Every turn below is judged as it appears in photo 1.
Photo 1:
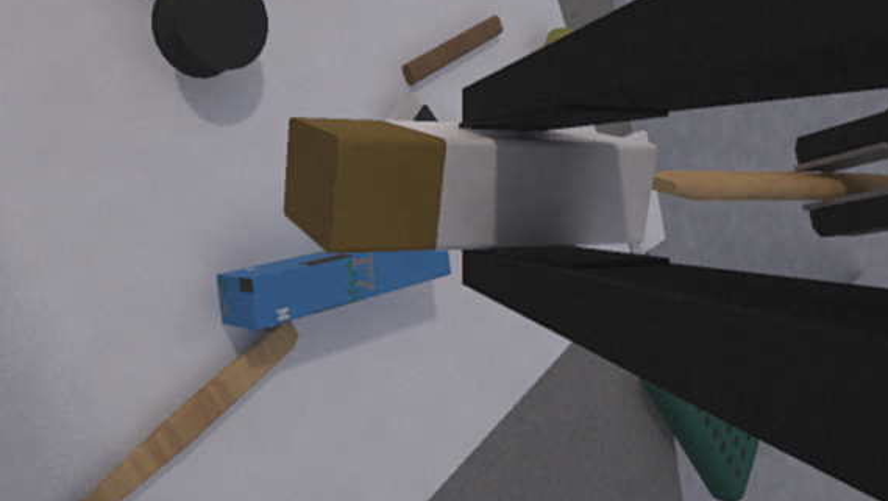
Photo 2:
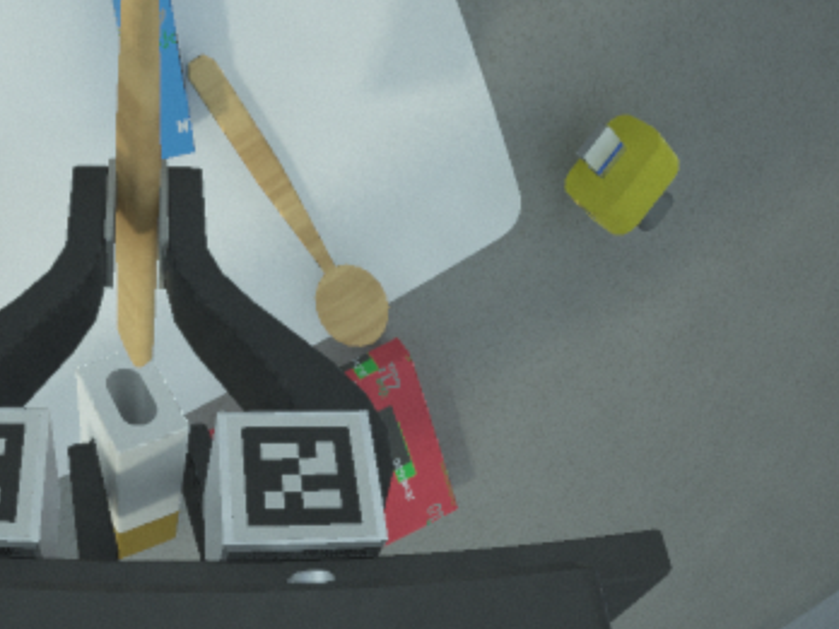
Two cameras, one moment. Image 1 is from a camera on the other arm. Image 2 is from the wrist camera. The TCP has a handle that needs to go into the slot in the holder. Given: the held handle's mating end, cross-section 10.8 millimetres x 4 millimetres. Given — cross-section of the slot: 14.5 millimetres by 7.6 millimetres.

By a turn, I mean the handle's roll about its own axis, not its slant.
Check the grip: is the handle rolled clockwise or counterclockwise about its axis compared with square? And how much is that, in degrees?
24° clockwise
